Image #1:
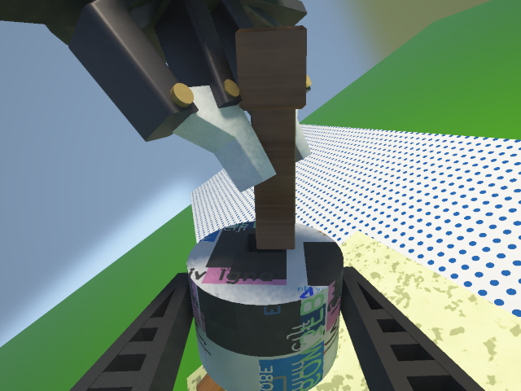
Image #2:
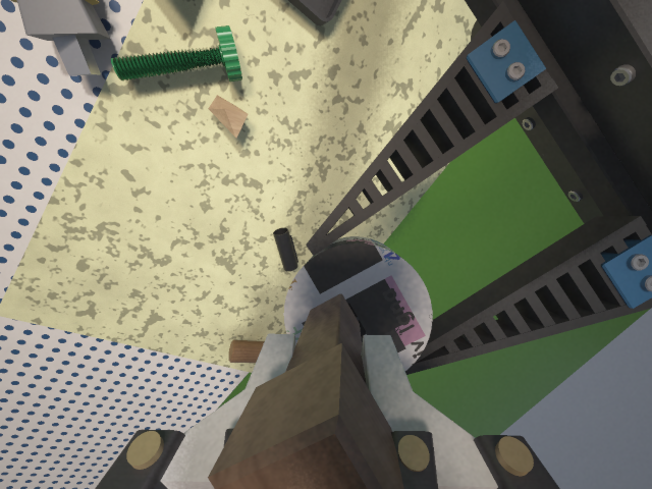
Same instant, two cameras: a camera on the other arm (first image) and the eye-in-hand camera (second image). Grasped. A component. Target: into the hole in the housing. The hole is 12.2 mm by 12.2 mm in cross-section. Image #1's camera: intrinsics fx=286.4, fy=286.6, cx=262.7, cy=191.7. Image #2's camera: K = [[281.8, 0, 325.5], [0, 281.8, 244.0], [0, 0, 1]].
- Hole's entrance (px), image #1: (264, 242)
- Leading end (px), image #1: (276, 239)
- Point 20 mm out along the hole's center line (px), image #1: (262, 184)
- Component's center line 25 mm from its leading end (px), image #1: (274, 164)
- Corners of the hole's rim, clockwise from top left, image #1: (248, 233), (283, 234), (282, 252), (243, 252)
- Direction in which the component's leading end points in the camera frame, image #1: [0.03, 0.94, 0.33]
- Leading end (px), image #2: (334, 317)
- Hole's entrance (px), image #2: (341, 327)
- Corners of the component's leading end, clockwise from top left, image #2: (308, 310), (341, 292), (360, 325), (327, 342)
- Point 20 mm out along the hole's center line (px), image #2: (339, 358)
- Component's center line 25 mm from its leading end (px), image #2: (329, 357)
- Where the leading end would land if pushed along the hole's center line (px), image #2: (334, 316)
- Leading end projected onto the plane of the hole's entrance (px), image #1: (276, 242)
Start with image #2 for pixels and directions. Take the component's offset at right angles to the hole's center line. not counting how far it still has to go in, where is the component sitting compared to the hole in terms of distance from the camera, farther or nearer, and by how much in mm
nearer, 3.1 mm
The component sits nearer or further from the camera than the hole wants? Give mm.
Nearer, 3.1 mm.
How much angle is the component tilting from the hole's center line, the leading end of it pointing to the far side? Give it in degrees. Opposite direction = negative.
+0.1
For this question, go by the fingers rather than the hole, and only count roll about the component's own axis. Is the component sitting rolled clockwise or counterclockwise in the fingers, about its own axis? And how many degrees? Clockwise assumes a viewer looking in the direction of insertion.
30.1 deg counterclockwise
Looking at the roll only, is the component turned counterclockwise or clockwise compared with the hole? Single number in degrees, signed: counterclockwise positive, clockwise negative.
0.0
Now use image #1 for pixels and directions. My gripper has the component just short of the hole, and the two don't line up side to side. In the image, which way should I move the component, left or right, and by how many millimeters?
Left, 4.0 mm
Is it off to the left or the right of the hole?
right
